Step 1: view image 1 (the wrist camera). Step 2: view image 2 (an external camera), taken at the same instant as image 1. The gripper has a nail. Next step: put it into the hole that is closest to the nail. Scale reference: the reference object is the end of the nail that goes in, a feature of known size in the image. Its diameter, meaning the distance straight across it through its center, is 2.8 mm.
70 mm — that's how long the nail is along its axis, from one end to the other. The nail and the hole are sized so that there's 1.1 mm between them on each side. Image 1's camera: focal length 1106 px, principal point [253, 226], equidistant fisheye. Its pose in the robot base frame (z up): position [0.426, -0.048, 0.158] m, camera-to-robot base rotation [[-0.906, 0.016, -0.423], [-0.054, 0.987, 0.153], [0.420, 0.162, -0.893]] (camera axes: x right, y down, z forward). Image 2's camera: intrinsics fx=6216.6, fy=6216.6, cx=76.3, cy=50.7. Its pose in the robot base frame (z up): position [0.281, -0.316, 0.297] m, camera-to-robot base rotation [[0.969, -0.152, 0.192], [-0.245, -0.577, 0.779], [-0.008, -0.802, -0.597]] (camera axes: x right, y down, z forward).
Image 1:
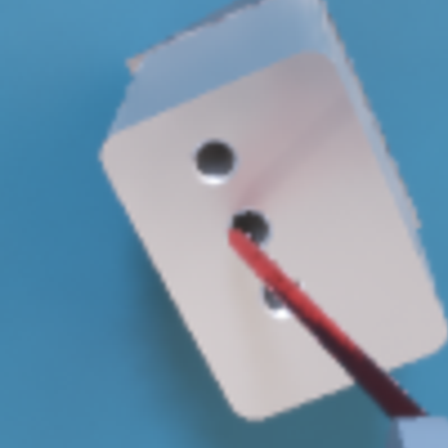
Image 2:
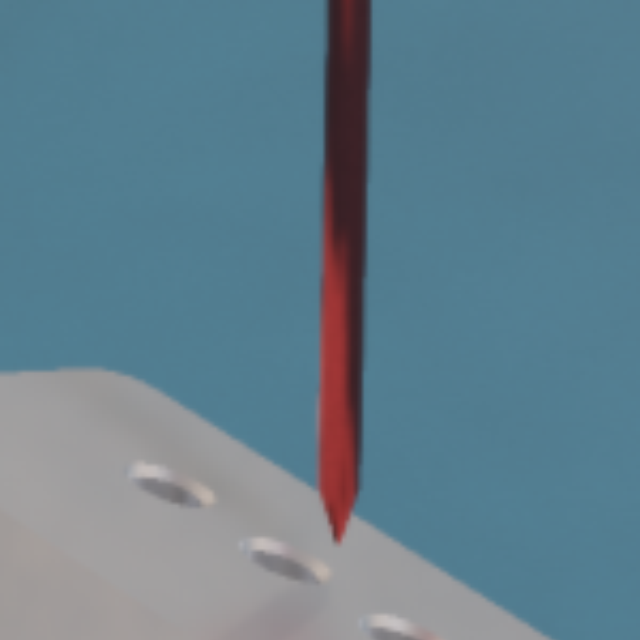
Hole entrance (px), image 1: [249, 231]
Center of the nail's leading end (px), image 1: [228, 230]
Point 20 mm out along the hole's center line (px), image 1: [246, 299]
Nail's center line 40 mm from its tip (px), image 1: [366, 372]
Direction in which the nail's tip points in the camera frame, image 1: [-0.35, -0.34, 0.87]
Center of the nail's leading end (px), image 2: [337, 542]
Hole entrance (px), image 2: [285, 560]
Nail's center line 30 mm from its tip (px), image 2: [346, 126]
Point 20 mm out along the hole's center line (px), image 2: [391, 283]
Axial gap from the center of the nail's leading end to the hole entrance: 2.2 mm
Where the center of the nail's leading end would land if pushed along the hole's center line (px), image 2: [326, 572]
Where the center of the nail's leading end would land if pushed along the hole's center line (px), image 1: [229, 223]
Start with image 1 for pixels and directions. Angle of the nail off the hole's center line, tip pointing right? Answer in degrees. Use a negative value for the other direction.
-21
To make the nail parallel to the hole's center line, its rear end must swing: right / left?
Left
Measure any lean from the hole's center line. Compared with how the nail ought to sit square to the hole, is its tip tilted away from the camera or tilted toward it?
Away from the camera
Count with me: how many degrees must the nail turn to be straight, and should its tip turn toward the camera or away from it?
3 degrees, toward the camera.
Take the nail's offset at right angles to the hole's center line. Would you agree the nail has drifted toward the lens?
Yes
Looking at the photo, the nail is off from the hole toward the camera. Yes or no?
Yes
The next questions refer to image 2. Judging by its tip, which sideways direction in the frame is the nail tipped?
Right
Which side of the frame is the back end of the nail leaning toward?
Left
